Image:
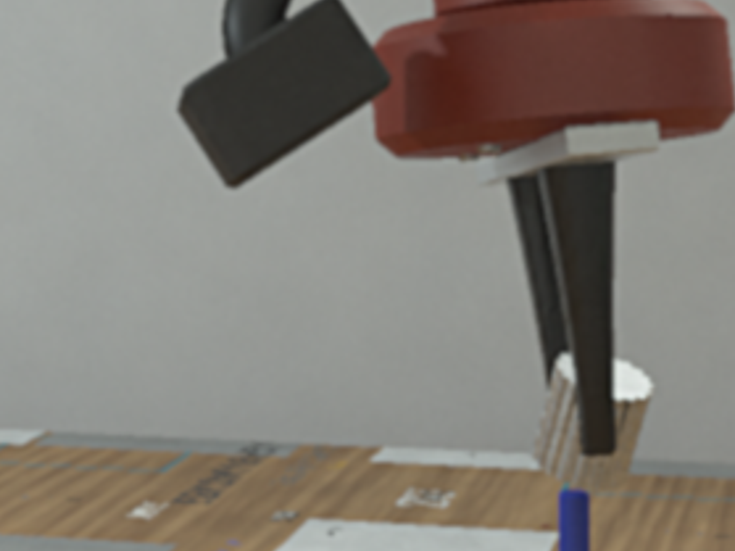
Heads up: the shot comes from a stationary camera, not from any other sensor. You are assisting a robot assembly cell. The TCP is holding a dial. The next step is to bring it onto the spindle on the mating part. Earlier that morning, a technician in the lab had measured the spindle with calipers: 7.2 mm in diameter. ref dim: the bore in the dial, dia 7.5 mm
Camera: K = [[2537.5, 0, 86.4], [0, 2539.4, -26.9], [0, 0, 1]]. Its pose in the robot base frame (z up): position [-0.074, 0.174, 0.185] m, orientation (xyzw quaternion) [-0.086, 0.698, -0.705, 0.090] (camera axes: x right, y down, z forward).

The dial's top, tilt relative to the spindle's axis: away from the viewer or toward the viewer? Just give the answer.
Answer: toward
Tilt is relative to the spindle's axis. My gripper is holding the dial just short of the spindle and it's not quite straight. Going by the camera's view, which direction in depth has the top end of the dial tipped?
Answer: Toward the camera
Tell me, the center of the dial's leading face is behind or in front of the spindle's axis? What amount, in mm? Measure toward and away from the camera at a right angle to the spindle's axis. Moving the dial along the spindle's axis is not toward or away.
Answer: Unclear from this view: probably between 15.0 mm in front and 1.0 mm in front. A closer look or another angle would help.
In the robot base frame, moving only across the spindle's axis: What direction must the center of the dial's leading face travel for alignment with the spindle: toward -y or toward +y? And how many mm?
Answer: Can't tell exactly from this view: somewhere between 6.0 mm -y and 7.0 mm +y. I'd look again from closer, or from another side.
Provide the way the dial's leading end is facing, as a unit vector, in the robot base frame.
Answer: [0.26, -0.27, -0.93]
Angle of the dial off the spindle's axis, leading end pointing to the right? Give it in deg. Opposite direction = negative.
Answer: -14.2
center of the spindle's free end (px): [574, 490]
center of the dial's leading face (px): [579, 465]
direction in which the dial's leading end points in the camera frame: [-0.18, 0.93, 0.31]
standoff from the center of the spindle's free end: 6.4 mm
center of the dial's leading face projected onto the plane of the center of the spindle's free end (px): [579, 493]
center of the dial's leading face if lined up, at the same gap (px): [573, 463]
